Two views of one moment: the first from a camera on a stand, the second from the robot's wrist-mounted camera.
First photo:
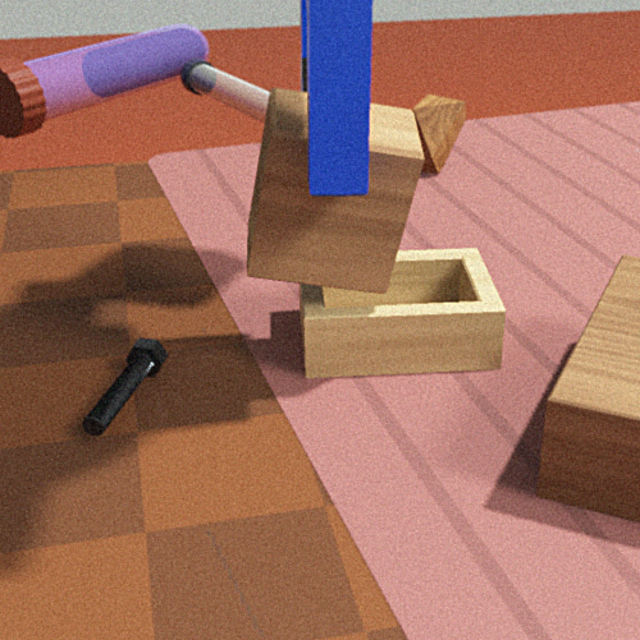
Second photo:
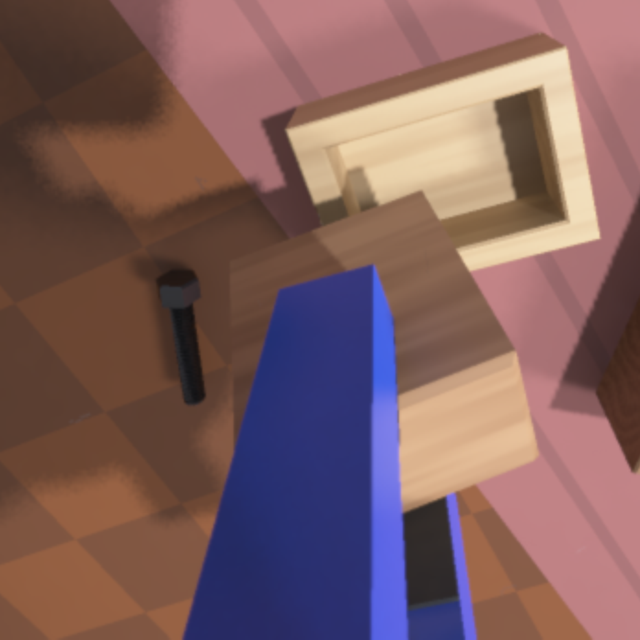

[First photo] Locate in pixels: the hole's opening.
(396, 280)

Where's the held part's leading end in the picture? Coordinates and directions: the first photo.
(314, 262)

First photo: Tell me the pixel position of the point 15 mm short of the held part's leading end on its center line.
(324, 216)

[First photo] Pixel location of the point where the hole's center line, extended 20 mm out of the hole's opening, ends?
(398, 215)

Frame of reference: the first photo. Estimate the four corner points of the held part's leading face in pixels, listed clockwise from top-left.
(251, 231), (373, 248), (380, 293), (250, 277)

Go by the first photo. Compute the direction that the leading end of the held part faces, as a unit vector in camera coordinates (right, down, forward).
[-0.22, 0.74, 0.64]

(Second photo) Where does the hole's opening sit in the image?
(448, 186)

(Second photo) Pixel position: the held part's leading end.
(344, 268)

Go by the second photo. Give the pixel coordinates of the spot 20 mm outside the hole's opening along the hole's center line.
(459, 231)

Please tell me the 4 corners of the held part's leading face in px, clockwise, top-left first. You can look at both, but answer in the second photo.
(238, 260), (415, 193), (440, 276), (280, 337)

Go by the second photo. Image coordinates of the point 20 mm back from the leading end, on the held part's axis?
(365, 340)

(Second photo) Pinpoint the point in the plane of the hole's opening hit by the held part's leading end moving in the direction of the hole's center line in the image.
(347, 244)

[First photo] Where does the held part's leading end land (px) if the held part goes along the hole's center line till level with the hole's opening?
(315, 294)

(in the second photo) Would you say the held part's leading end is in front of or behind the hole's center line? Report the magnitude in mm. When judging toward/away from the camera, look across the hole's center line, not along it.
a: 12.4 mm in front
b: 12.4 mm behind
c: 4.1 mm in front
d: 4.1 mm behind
b

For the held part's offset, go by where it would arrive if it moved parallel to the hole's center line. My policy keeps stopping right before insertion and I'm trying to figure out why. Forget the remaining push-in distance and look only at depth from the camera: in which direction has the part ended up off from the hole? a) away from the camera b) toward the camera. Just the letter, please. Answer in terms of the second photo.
a

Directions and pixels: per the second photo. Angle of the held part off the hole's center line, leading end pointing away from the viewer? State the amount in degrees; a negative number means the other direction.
-7.9

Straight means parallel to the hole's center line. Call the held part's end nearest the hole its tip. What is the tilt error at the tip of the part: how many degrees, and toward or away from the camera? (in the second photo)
7.9° toward the camera

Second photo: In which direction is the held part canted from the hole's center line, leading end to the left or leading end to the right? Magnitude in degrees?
13.3° left

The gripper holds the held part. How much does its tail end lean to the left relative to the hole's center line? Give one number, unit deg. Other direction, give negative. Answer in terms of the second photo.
-13.3

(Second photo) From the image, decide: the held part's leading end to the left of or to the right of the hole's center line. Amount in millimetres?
21.3 mm left

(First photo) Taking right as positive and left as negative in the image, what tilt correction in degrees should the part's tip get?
11.9°

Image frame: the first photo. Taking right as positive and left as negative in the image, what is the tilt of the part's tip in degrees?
-11.9°
